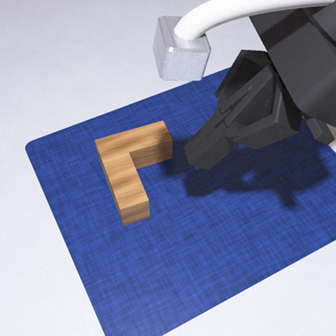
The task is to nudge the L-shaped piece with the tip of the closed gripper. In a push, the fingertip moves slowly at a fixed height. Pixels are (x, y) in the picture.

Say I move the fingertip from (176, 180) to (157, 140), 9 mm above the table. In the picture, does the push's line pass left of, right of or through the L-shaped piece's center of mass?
Right of it

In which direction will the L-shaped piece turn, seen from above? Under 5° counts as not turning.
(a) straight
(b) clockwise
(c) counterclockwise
c
